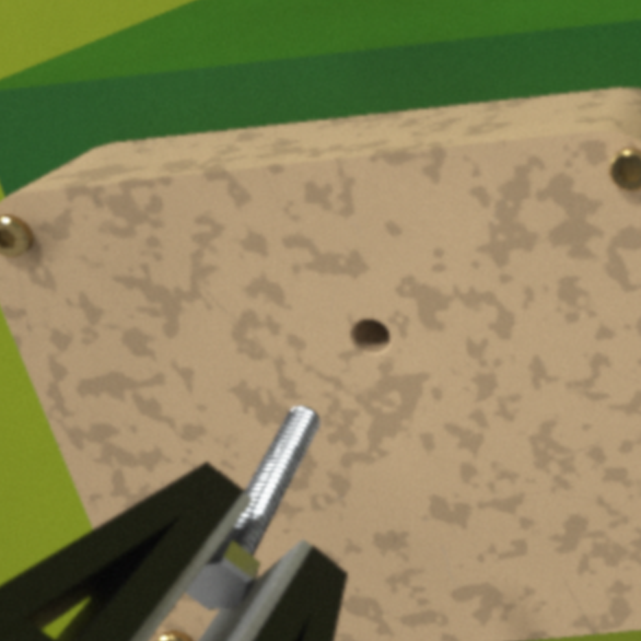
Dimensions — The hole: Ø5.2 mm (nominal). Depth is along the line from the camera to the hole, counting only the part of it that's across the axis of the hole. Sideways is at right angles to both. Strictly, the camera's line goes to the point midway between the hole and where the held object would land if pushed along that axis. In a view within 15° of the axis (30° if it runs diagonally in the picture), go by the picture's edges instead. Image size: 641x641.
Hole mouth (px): (371, 336)
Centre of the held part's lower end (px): (304, 418)
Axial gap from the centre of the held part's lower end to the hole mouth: 27 mm
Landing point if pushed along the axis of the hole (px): (378, 322)
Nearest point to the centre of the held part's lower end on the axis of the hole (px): (296, 434)
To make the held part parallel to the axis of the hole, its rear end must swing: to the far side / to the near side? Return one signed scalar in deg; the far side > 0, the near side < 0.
-0.5
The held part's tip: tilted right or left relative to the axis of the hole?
Left
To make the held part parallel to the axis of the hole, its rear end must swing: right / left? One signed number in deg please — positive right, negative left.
-5.8
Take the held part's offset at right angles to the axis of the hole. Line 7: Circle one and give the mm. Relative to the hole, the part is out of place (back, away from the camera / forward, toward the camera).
Forward, toward the camera, 2 mm
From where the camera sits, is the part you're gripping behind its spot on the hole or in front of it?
In front
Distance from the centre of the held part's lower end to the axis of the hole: 3 mm
